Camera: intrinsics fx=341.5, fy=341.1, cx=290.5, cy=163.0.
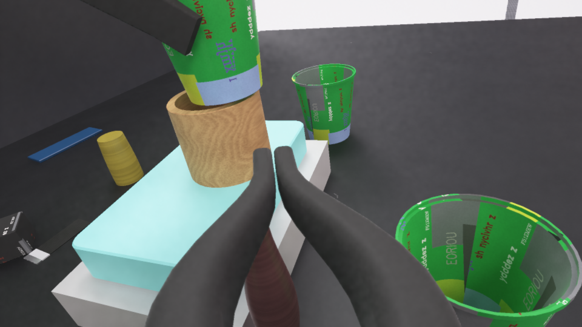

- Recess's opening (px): x=212, y=94
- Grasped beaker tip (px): x=226, y=90
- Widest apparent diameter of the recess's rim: 78 px
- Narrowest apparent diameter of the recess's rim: 24 px
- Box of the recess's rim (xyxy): [174, 81, 250, 110]
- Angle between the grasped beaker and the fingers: 50 degrees
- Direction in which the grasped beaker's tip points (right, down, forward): [0.17, 0.83, 0.53]
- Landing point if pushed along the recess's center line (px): x=227, y=94
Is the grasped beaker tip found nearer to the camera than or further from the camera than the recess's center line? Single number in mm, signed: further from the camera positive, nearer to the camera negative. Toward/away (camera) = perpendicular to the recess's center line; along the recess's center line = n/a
-5.2
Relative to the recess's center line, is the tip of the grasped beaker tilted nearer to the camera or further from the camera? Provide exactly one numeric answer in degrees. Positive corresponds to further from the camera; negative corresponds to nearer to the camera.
0
